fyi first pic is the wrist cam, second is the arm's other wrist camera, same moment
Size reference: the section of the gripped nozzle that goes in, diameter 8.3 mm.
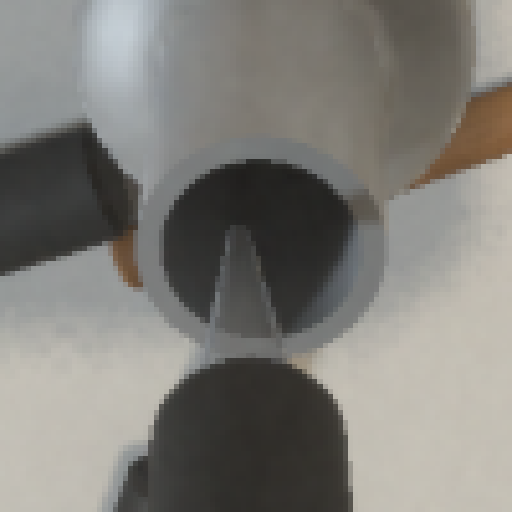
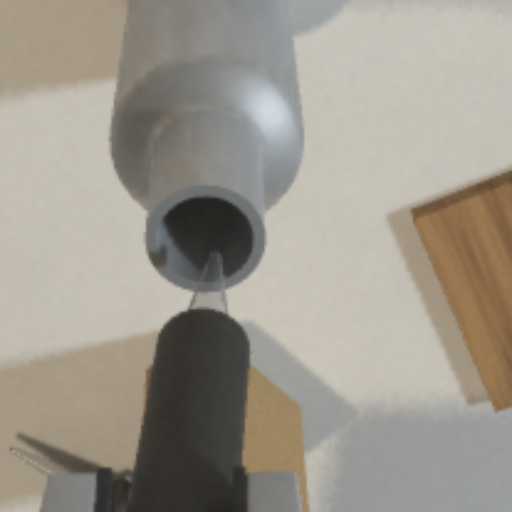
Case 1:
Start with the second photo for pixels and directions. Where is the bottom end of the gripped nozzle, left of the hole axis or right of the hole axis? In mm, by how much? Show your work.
Tip at (215, 255), hole at (205, 239)
Gap along the axis ≈ 1.5 mm
Pushed straight in, it lands at (215, 251)
Its miss has a component of 10.1 px right
Scale that way ≈ 6.31 px/mm
Offset = 10.1 / 6.31 = 1.6 mm
So: 1.6 mm right

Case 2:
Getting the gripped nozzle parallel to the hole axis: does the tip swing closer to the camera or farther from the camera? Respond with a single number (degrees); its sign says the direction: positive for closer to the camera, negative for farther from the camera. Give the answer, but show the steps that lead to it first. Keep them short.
Tip at (215, 255)
50 mm back along its center line: (193, 425)
If it were straight, that would be at (214, 433)
The difference has a component of 7.3 px closer to the camera
At about 6.34 px/mm, that's 7.3 / 6.34 = 1.2 mm
Its back end leans asin(1.2 / 50) = 1° that way, so its tip points farther from the camera
So: 1

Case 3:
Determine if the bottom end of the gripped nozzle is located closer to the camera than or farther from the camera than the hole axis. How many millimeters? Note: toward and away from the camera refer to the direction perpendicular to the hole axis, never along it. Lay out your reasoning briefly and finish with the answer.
The second photo: tip at (215, 255), hole at (205, 239)
The first photo: tip at (239, 235), hole at (261, 250)
Let g be the gap along the axis, d the offset away from the second photo's camera, and s the offset to the right in the second photo
s ≈ 1.6 mm
In the second photo it looks 2.5 mm out along the axis: 0.46 g + 0.89 d - 0.01 s = 2.5
In the first photo it looks -1.0 mm out along the axis: 0.45 g - 0.89 d + 0.05 s = -1.0
Solving: g = 1.6 mm, d = 2.0 mm
So: 2.0 mm farther

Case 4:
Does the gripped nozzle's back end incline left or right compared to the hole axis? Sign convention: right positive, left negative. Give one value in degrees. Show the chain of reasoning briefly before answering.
Tip at (215, 255)
50 mm back along its center line: (193, 425)
If it were straight, that would be at (214, 433)
The difference has a component of 21.1 px left
At about 7.62 px/mm, that's 21.1 / 7.62 = 2.8 mm
Its back end leans asin(2.8 / 50) = 3° that way, so its tip points right
So: -3
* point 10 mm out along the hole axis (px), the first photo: (257, 311)
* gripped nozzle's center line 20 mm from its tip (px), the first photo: (245, 368)
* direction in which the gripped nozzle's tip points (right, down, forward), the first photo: [-0.06, -0.51, 0.86]
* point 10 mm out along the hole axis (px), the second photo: (204, 269)
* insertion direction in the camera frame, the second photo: [0.00, -0.49, 0.87]
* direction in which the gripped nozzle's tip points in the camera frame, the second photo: [0.05, -0.47, 0.88]
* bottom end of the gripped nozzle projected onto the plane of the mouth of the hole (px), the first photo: (239, 226)

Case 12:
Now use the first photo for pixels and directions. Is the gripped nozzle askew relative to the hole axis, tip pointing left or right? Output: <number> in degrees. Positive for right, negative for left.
-3

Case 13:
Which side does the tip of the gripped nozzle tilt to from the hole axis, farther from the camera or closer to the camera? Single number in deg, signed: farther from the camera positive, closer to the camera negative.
-1
